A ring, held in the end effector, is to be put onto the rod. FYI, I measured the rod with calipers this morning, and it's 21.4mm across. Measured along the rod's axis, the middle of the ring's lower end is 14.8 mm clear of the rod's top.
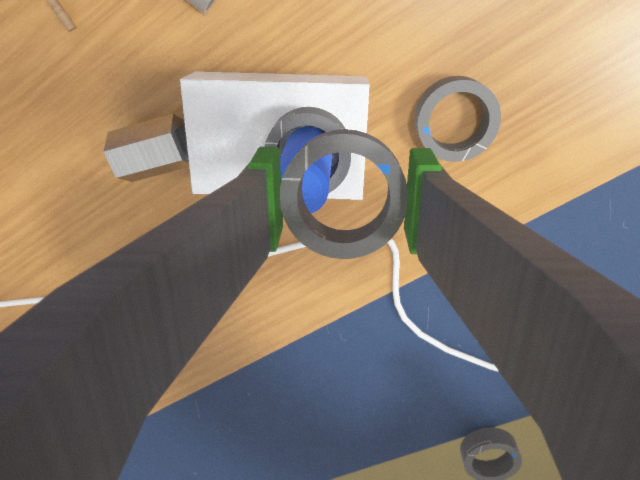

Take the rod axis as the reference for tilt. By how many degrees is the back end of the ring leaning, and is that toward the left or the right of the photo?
3°, toward the left.
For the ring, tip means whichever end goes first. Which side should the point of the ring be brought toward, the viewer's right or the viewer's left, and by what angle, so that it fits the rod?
The viewer's left, 3°
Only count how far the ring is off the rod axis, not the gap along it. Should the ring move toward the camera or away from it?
away
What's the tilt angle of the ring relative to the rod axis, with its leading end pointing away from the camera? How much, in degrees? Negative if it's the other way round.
+8
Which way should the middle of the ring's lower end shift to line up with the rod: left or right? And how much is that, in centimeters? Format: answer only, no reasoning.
1.5 cm left
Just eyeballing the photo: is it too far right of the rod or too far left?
It's too far right.
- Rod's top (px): [298, 191]
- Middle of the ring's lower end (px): [344, 189]
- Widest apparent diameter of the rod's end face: 48 px
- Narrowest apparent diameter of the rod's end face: 45 px
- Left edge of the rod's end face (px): [274, 187]
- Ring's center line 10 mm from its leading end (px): [343, 196]
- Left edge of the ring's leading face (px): [286, 180]
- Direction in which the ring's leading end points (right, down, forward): [0.07, -0.31, 0.95]
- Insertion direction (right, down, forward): [0.04, -0.44, 0.90]
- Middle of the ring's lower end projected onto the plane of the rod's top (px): [344, 173]
